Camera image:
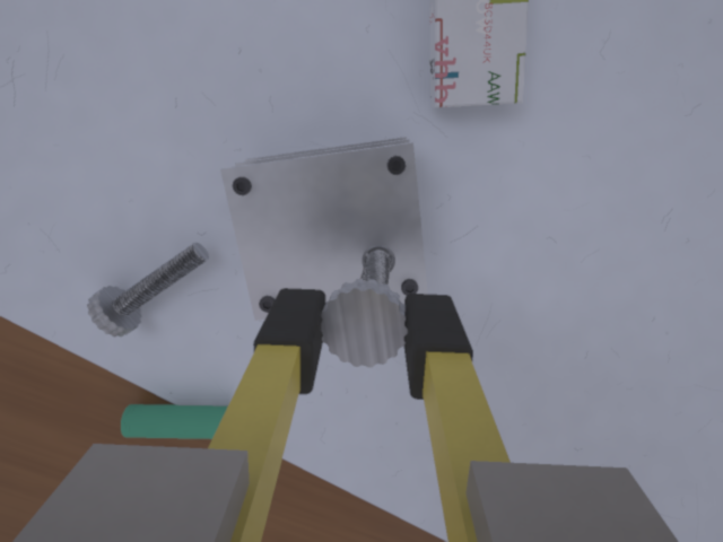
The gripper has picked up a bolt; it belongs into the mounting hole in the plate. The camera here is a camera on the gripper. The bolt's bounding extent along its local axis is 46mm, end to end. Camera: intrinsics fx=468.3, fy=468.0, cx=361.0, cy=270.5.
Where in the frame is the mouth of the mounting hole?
[378, 260]
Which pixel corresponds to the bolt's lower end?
[378, 261]
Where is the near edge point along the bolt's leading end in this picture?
[378, 249]
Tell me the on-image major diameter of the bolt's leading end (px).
25
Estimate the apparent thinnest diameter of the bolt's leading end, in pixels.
23
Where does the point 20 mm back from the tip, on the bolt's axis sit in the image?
[373, 285]
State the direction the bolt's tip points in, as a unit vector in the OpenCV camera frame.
[0.11, -0.34, 0.93]
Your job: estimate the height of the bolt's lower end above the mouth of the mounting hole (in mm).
0.5
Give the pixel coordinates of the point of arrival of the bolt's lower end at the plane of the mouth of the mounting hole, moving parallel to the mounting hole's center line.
[378, 261]
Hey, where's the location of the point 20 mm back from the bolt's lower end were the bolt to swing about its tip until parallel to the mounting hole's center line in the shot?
[379, 284]
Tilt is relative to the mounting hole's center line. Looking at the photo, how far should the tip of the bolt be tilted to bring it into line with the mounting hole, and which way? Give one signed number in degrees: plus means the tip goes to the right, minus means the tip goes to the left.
-5°
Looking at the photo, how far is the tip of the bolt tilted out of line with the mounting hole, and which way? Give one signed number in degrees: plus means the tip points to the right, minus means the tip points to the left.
5°
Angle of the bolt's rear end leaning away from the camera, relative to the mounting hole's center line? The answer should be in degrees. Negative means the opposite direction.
+1
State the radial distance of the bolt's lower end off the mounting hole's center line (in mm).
0.1
